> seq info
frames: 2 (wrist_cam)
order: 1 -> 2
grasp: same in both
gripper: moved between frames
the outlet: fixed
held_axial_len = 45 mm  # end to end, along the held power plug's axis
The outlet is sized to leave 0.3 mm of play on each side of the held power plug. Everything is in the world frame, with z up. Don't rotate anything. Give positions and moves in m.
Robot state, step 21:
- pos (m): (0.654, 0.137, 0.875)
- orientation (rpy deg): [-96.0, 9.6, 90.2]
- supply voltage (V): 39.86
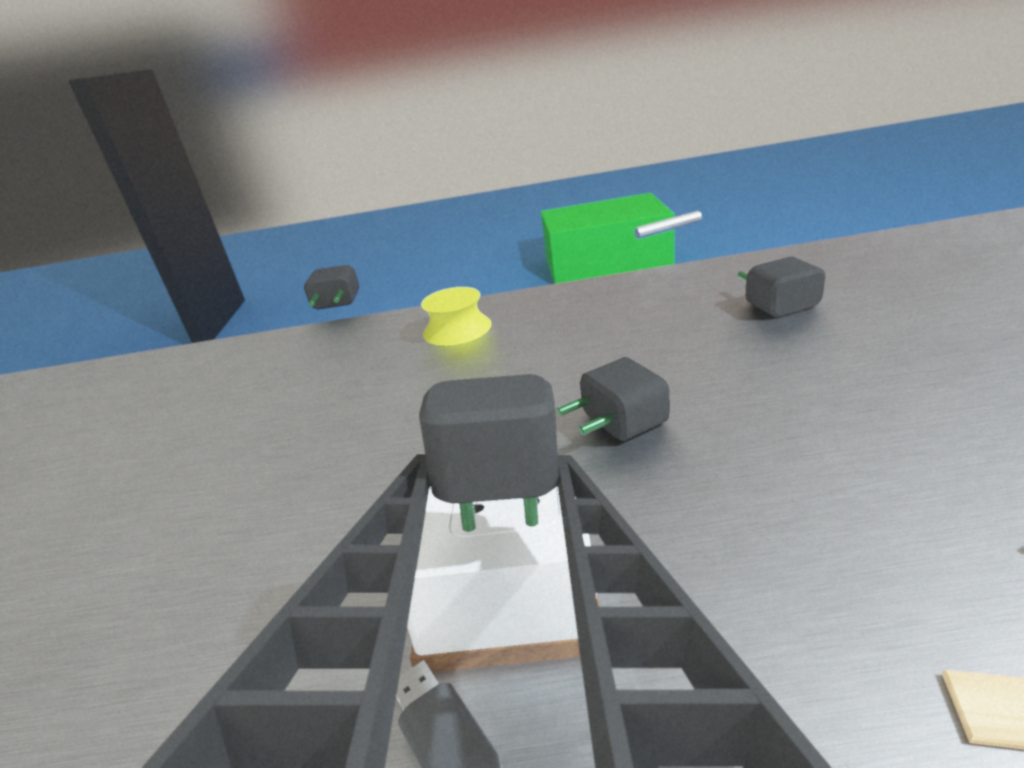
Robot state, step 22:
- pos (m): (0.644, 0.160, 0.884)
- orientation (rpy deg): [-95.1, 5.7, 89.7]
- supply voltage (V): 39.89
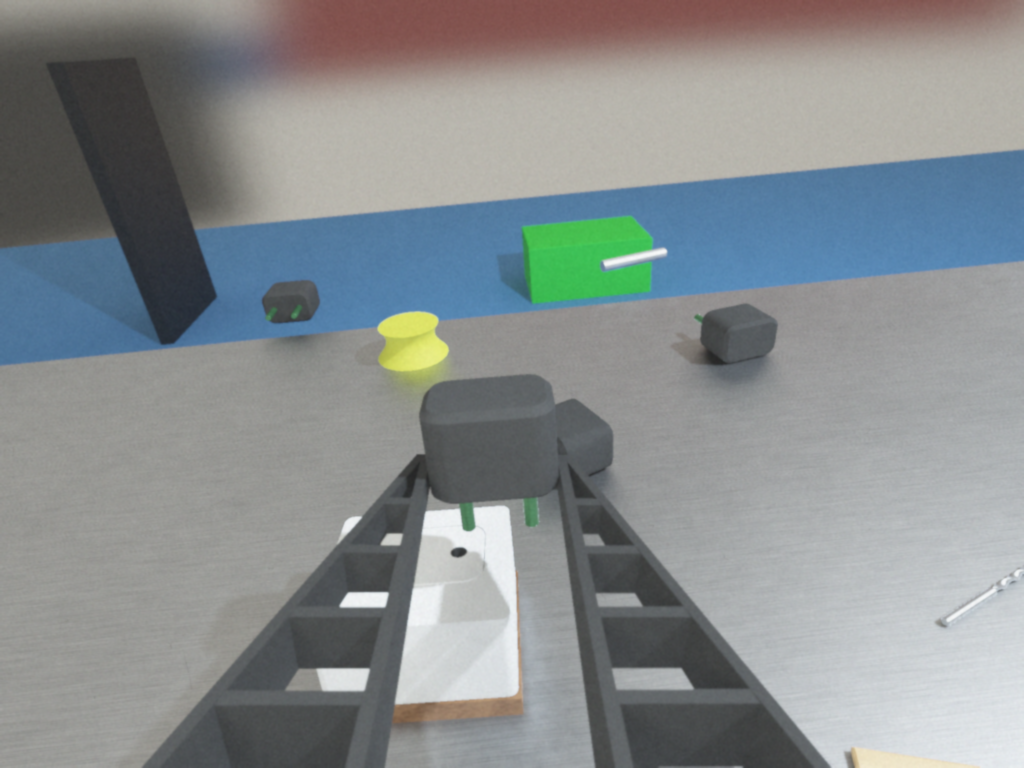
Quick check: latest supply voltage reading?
39.89 V
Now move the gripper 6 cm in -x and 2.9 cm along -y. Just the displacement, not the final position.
(-0.060, -0.029, 0.000)
